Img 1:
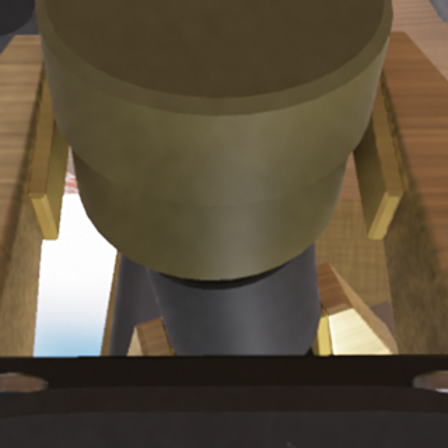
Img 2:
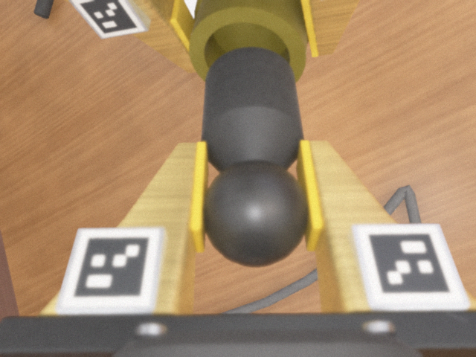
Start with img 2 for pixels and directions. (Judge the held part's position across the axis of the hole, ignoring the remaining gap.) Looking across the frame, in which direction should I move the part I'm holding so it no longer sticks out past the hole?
To the left.

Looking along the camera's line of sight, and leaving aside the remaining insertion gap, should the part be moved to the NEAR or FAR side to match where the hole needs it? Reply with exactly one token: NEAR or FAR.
FAR

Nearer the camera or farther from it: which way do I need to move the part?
Farther from it.

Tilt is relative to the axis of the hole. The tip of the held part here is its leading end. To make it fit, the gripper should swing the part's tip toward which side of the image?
Right

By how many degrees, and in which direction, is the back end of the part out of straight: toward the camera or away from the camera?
8°, toward the camera

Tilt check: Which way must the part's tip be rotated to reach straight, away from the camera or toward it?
The tip must be rotated 8° toward the camera.

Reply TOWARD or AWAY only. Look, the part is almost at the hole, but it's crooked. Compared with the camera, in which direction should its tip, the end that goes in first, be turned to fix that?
TOWARD
